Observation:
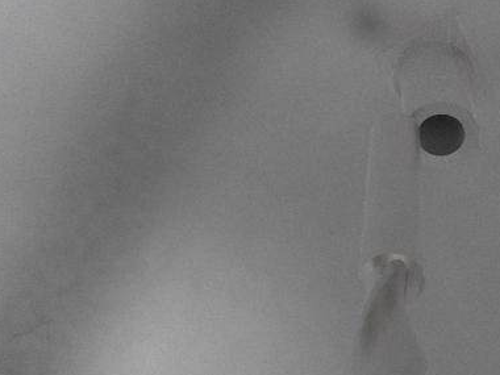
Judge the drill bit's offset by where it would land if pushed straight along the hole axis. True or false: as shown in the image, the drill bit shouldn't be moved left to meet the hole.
True
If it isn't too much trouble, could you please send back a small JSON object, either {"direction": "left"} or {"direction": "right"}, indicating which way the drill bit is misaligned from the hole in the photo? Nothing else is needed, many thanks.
{"direction": "left"}
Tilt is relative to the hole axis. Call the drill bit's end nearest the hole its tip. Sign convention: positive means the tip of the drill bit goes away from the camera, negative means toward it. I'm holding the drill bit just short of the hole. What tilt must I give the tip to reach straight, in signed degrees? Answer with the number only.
-2
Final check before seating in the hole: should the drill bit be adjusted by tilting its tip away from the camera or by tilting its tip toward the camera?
It should be adjusted by tilting its tip 2° toward the camera.
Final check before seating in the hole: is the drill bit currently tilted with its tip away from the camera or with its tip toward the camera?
It is tilted with its tip 2° away from the camera.
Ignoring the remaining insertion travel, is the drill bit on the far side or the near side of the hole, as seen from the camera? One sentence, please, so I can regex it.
It is on the near side.
